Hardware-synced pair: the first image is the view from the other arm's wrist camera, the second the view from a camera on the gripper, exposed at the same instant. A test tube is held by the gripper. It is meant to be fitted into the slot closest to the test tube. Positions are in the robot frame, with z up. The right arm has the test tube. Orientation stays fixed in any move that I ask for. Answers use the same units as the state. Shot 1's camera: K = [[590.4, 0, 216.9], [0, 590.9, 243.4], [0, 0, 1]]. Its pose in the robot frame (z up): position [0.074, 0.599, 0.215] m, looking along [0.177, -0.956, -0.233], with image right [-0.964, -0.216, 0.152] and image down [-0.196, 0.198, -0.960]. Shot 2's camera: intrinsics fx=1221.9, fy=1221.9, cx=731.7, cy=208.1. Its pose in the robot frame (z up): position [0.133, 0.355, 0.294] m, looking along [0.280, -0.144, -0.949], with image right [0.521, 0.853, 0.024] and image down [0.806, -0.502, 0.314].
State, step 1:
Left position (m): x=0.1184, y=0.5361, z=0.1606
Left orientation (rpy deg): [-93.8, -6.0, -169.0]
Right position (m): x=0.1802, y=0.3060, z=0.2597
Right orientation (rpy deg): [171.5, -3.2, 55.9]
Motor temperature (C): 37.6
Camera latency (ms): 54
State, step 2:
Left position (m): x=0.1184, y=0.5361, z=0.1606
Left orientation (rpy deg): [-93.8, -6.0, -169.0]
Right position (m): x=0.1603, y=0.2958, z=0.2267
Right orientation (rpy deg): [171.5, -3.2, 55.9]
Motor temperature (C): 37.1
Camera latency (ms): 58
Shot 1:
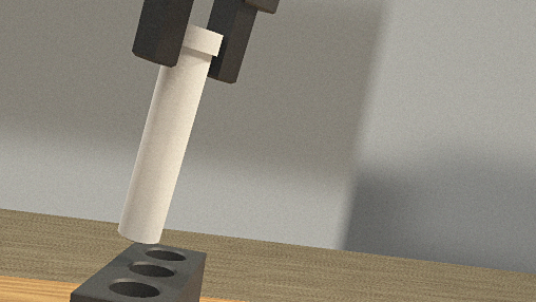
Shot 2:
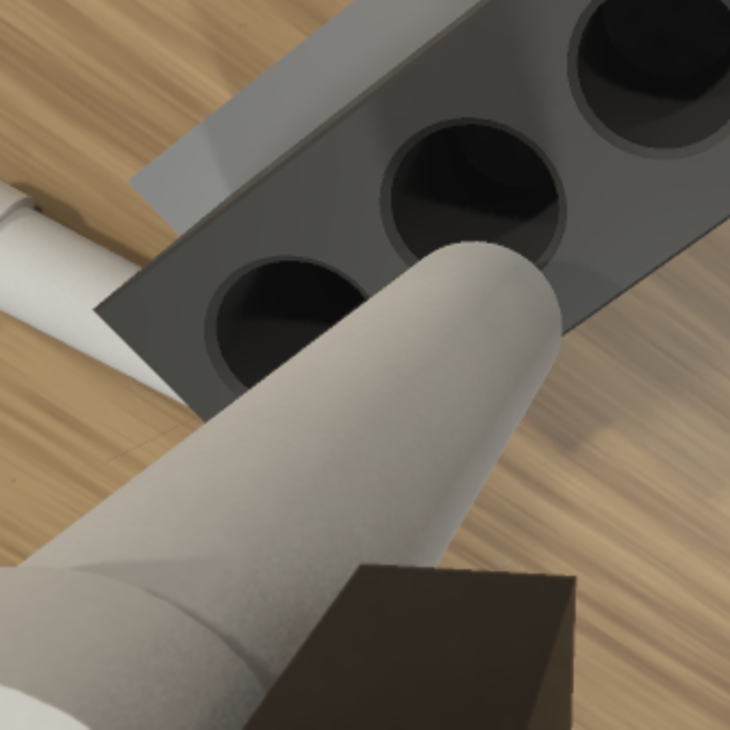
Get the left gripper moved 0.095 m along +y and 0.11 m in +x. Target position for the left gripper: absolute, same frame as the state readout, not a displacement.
x=0.2284, y=0.6311, z=0.1606
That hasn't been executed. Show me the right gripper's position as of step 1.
x=0.1802, y=0.3060, z=0.2597
